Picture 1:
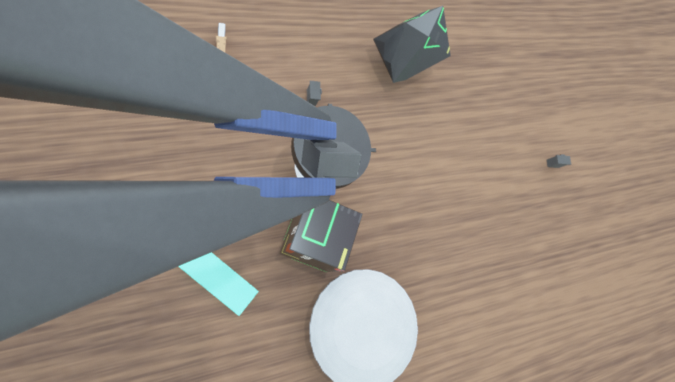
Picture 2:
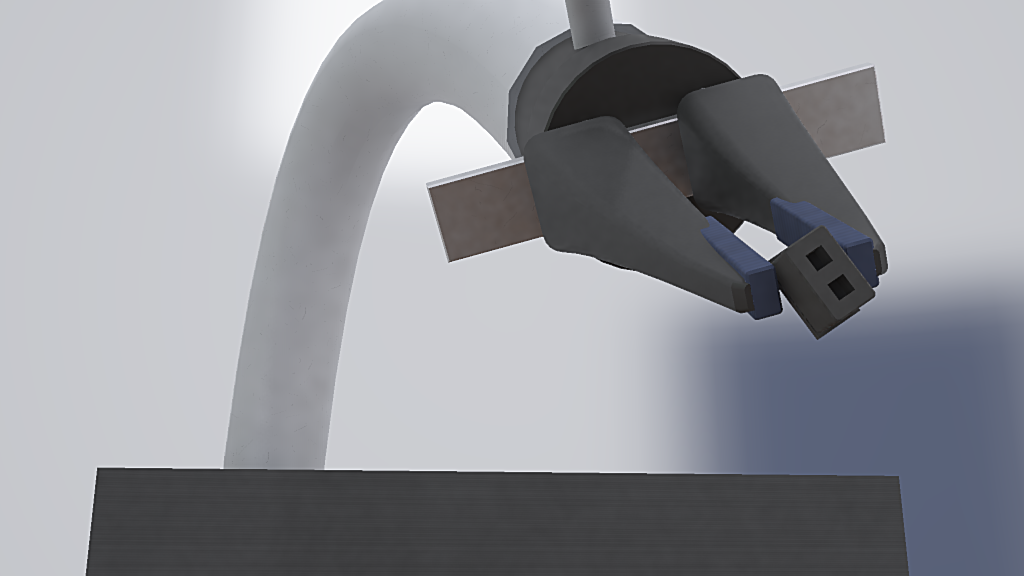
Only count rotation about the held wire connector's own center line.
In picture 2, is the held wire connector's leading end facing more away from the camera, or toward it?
toward
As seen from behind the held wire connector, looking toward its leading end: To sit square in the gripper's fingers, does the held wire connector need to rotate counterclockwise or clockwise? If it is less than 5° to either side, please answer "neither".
counterclockwise
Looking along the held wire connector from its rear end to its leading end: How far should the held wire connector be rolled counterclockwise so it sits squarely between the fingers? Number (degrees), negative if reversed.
19
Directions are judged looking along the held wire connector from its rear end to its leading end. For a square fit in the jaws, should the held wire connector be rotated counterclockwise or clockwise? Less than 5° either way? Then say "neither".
counterclockwise
